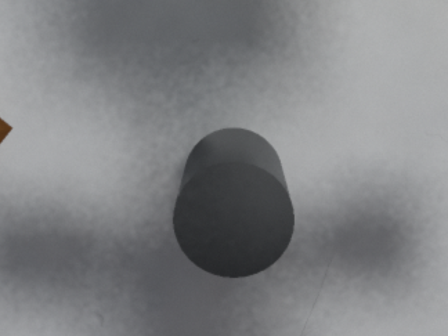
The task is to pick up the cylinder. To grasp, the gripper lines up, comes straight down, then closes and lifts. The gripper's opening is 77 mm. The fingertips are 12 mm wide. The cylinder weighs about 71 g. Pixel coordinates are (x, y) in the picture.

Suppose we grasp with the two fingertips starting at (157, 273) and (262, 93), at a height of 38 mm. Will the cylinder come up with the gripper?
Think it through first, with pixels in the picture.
Way in: clear.
The fingers overlap it by 23 mm from their tips.
Width at the pads: 38 mm
Once gripped, the pads press on it about 15° from head-on.
Weight: about 71 g
Center of mass: (233, 196), 11 mm horizontally from the middle of where it's gripped
The pads can hold that.
Answer: Yes
